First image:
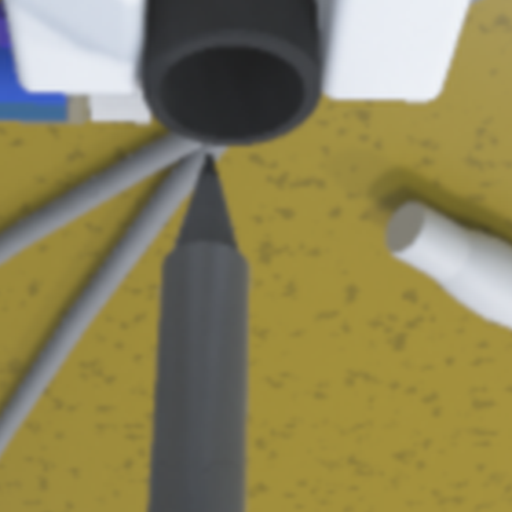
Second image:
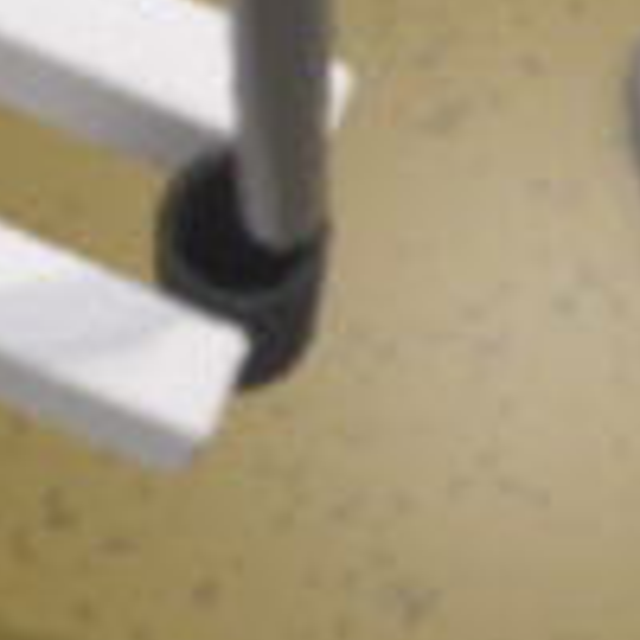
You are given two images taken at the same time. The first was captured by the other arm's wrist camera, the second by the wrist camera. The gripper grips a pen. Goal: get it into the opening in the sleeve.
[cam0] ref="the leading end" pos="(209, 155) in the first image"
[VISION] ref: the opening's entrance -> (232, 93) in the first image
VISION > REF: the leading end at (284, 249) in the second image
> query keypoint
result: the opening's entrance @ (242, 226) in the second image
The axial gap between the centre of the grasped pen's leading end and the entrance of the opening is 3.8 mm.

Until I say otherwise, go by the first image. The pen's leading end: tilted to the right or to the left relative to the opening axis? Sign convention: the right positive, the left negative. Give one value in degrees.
1

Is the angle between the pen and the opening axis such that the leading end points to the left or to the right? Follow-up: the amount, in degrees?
Right, 1°

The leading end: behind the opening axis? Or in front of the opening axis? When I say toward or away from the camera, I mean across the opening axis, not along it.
Behind

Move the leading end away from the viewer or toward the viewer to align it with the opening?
Toward

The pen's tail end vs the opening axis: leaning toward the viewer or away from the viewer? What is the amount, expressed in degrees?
Toward, 2°

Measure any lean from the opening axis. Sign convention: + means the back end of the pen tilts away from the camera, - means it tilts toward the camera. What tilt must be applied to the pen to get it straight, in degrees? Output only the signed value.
+2
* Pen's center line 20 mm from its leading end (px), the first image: (203, 324)
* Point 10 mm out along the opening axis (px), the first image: (232, 175)
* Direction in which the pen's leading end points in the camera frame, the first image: [0.05, -0.76, 0.65]
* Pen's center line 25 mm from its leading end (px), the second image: (282, 159)
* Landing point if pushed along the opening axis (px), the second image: (283, 262)
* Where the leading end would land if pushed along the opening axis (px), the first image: (209, 125)

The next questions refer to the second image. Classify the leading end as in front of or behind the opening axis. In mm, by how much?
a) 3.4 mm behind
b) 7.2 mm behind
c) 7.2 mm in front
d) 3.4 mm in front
d

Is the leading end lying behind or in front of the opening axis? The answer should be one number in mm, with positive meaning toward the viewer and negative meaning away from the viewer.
3.4

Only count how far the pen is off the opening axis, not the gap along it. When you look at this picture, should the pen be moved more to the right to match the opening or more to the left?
left

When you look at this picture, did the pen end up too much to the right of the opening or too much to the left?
right
